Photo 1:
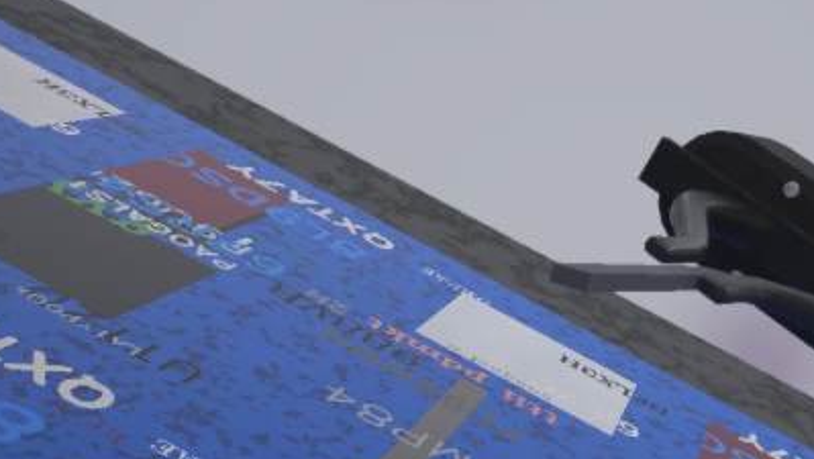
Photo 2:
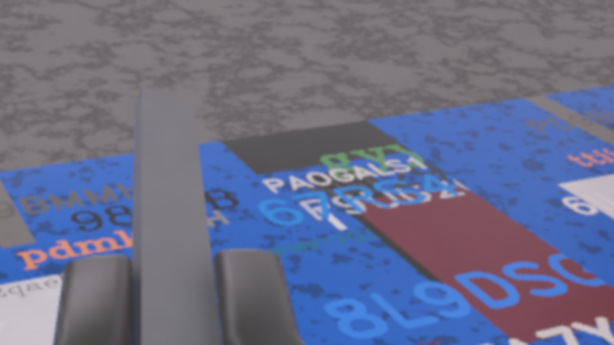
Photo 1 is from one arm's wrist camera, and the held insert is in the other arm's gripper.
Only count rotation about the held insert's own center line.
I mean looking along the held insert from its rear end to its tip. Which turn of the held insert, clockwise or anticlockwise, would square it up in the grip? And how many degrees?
anticlockwise, 20 degrees
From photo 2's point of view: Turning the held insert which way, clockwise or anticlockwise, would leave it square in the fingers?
anticlockwise
